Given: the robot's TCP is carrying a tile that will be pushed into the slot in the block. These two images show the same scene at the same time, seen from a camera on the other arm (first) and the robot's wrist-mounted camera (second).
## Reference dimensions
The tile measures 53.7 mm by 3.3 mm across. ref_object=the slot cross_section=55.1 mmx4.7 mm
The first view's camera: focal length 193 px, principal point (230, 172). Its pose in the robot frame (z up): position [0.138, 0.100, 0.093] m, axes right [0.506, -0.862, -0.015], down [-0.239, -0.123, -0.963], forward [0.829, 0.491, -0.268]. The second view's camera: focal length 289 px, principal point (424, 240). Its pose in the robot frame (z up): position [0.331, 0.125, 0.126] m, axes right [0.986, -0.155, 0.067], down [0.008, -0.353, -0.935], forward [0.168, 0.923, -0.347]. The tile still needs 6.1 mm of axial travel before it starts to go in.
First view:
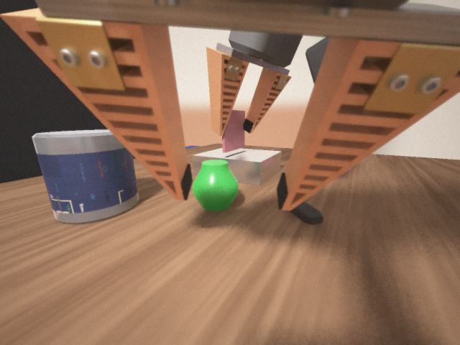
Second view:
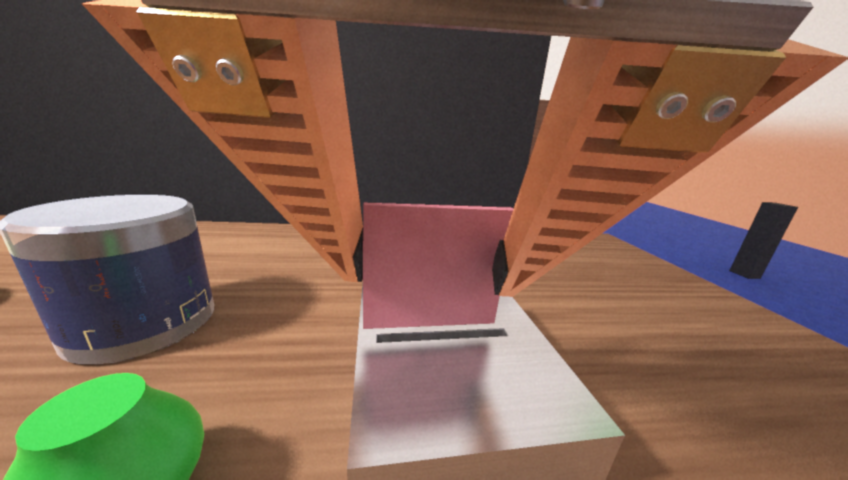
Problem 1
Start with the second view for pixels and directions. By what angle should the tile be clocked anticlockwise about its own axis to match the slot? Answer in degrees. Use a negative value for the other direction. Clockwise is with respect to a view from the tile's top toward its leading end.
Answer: -1
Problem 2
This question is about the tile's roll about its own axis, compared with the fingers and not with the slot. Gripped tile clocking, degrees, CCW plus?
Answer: +13°
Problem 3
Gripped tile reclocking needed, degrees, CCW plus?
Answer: -13°
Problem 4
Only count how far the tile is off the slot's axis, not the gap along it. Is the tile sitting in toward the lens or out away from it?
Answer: in
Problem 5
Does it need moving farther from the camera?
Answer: Yes.
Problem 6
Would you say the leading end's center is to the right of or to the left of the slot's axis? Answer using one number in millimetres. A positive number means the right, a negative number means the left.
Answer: -6
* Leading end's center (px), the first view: (234, 149)
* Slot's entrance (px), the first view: (236, 153)
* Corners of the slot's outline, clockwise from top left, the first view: (224, 157), (244, 150), (247, 150), (227, 157)
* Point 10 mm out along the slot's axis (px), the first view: (236, 146)
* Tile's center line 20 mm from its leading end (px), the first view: (234, 134)
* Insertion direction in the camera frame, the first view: [0.02, 0.96, 0.27]
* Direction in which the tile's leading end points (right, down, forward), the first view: [0.01, 0.97, 0.26]
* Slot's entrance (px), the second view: (443, 335)
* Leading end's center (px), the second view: (430, 324)
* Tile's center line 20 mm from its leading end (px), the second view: (435, 280)
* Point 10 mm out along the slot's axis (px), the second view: (445, 314)
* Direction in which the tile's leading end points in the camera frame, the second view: [-0.08, 0.94, 0.35]
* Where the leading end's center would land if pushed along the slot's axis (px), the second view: (429, 336)
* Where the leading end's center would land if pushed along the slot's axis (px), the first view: (234, 154)
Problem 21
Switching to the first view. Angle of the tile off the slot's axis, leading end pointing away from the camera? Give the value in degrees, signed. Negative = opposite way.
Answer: 0
